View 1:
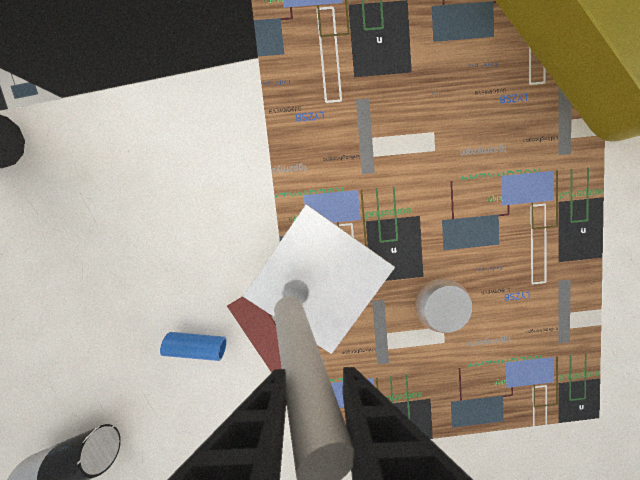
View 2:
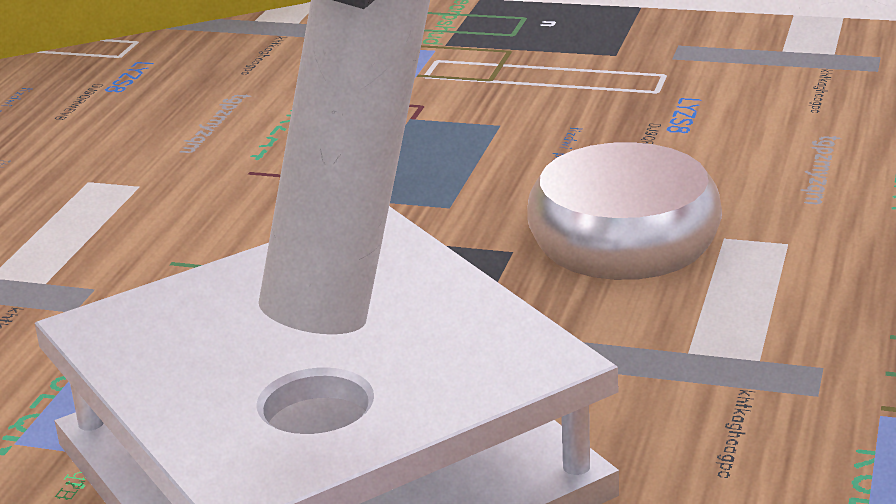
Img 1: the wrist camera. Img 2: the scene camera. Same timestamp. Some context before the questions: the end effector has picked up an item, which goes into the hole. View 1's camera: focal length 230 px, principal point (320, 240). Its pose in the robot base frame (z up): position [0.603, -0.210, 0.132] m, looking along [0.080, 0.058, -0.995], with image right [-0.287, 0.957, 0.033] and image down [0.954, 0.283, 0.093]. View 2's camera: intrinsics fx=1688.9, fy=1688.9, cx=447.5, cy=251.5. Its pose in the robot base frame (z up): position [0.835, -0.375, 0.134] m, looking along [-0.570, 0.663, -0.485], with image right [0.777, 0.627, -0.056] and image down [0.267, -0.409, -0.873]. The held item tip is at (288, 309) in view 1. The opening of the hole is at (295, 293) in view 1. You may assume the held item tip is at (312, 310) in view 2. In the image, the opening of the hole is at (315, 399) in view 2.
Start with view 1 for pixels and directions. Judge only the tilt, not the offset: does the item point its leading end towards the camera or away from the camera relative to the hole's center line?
towards
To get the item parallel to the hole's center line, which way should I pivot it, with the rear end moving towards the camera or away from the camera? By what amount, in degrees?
towards, 7°
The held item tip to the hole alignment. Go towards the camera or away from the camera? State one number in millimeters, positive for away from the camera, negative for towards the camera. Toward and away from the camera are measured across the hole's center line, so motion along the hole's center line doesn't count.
-3.8
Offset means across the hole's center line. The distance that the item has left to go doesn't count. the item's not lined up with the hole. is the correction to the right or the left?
to the right
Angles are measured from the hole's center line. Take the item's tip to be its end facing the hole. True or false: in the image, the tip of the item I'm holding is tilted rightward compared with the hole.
False
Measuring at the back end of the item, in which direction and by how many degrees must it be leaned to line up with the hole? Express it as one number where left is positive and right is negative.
+15°
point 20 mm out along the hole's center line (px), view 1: (293, 303)
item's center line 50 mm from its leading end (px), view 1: (304, 372)
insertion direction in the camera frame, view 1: [-0.03, -0.09, 1.00]
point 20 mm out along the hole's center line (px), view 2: (304, 300)
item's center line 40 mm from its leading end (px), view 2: (355, 79)
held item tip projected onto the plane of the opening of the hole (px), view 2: (324, 412)
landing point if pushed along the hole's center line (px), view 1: (291, 297)
